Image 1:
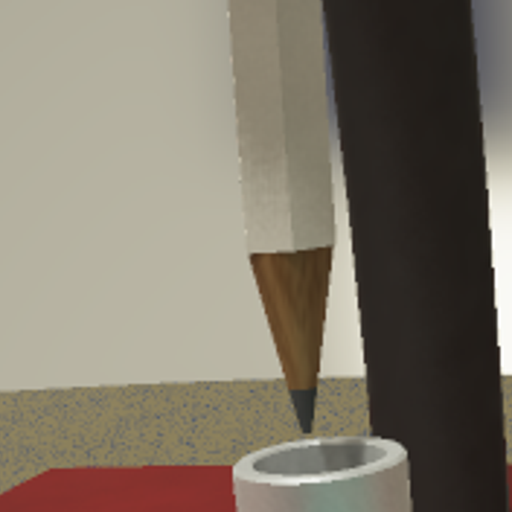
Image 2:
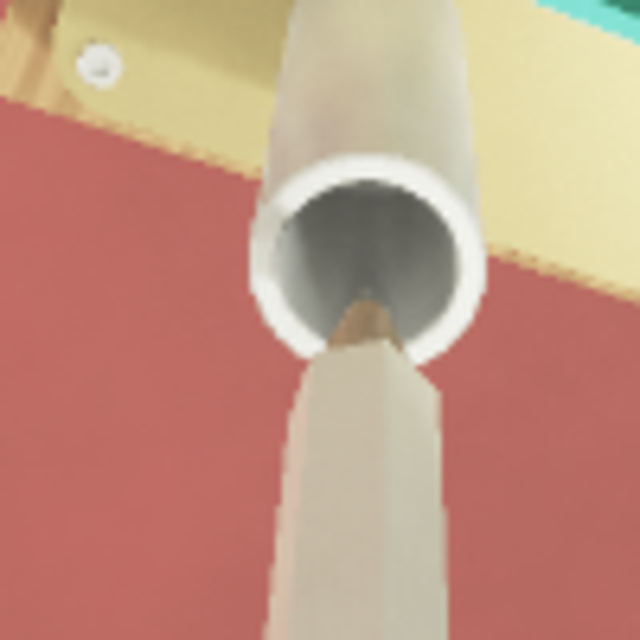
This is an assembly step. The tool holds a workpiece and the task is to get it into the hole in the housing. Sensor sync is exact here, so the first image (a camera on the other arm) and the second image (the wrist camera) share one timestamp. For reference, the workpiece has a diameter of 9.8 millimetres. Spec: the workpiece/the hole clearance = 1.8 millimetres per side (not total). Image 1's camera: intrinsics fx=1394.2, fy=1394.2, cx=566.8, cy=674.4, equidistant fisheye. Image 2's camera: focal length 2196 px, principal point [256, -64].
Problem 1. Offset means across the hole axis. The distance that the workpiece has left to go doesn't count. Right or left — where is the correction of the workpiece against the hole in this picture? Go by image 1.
Right
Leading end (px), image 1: [307, 432]
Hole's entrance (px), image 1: [319, 456]
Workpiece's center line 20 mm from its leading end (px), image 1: [289, 231]
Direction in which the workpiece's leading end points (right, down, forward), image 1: [0.04, 0.92, 0.39]
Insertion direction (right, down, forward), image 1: [0.04, 0.92, 0.39]
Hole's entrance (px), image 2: [367, 267]
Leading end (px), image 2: [367, 293]
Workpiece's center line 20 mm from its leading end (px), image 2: [363, 416]
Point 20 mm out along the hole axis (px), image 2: [362, 385]
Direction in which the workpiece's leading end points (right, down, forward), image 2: [0.06, -0.24, 0.97]
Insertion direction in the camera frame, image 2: [0.06, -0.24, 0.97]
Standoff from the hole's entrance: 3 mm
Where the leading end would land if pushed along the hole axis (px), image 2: [367, 280]
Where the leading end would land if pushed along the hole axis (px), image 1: [309, 457]

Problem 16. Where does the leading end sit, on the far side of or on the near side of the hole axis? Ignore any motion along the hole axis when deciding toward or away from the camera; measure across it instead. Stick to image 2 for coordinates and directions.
Far side

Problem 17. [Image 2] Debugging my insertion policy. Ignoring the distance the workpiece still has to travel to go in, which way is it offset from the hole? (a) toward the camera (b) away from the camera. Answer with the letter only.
b
